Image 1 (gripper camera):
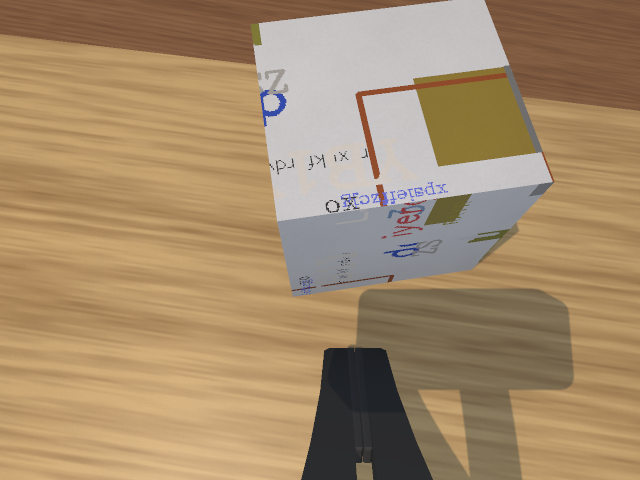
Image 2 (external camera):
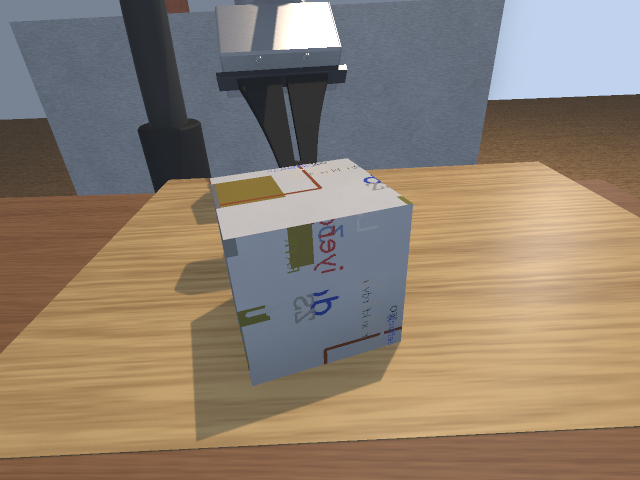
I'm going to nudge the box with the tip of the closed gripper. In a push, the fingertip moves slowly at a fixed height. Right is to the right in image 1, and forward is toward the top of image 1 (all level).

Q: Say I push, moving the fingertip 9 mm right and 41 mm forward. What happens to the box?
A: It slides along with almost no turn.
